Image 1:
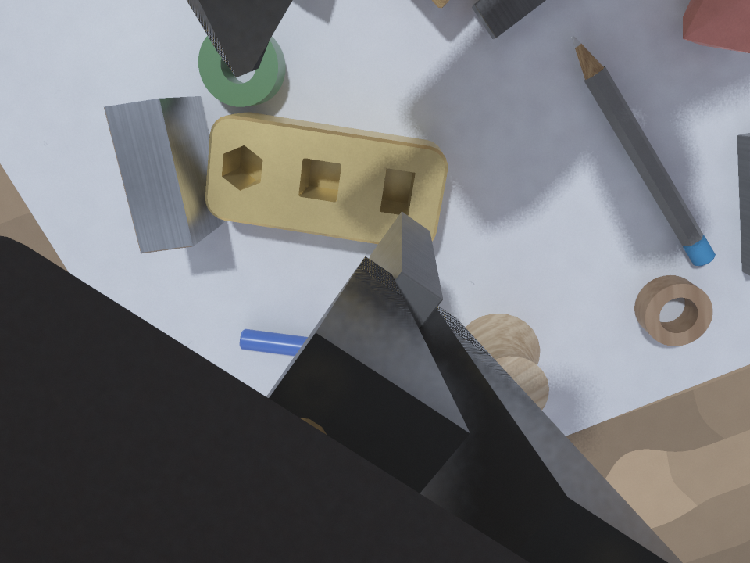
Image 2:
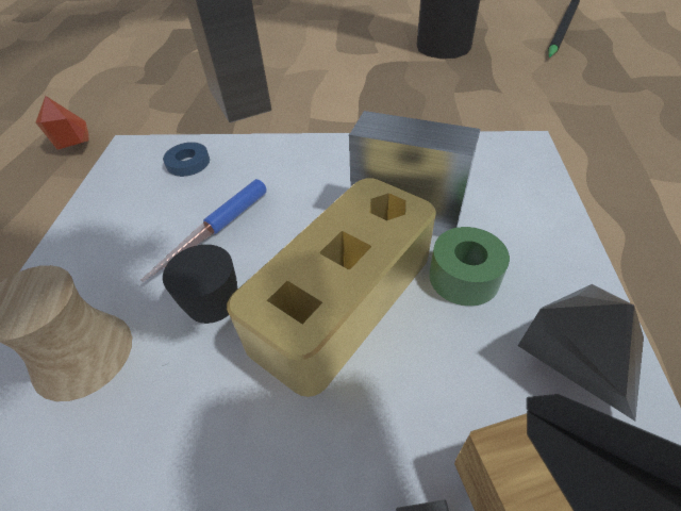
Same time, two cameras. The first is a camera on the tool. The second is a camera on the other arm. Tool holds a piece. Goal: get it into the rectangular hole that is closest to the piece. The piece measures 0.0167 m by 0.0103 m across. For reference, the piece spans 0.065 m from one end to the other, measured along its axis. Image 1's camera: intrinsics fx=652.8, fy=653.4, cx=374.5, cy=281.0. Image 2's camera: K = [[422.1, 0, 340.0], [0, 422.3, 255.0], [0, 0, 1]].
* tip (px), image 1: (399, 243)
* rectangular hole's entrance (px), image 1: (397, 192)
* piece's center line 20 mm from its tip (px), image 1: (399, 260)
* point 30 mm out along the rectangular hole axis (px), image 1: (396, 204)
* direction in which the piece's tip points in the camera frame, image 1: [0.04, -0.29, 0.96]
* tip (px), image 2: (240, 101)
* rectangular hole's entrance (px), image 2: (294, 301)
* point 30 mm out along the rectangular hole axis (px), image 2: (283, 250)
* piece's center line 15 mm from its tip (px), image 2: (224, 36)
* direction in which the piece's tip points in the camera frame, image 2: [0.05, 0.66, 0.75]
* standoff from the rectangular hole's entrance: 83.8 mm
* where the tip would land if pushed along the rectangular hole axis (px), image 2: (288, 301)
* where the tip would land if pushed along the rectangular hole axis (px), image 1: (400, 197)
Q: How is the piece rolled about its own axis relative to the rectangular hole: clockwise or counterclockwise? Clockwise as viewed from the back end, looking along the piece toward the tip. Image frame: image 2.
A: clockwise
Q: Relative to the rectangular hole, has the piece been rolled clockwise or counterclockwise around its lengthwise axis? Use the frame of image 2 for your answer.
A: clockwise
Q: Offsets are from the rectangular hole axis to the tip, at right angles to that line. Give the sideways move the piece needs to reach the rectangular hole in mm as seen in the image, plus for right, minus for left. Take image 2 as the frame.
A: +2.4 mm
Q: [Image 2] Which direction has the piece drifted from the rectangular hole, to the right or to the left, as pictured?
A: It has drifted to the left.
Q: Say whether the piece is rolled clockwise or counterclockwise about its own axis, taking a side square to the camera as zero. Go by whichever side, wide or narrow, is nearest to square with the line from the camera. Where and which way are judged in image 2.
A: counterclockwise
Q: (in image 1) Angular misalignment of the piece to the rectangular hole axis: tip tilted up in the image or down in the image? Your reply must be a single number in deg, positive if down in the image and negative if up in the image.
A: 0
